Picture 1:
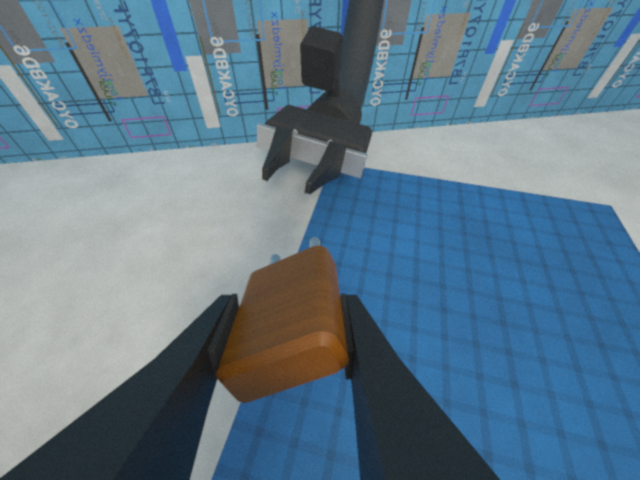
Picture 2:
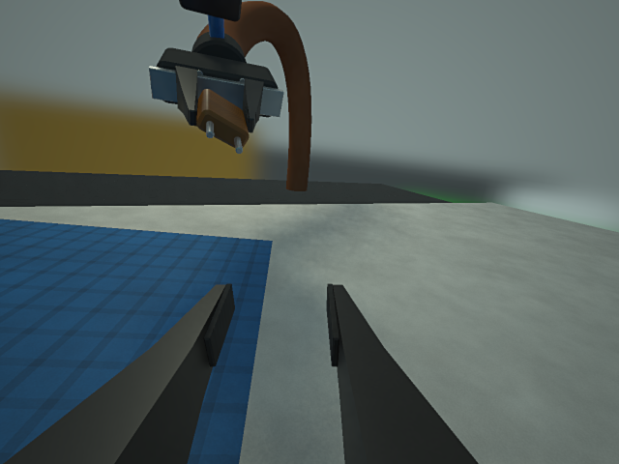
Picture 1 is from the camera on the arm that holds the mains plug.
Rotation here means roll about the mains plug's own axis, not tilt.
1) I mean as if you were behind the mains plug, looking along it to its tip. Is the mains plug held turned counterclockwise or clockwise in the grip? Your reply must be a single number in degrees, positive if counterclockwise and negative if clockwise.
25
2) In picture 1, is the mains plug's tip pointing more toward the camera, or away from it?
away
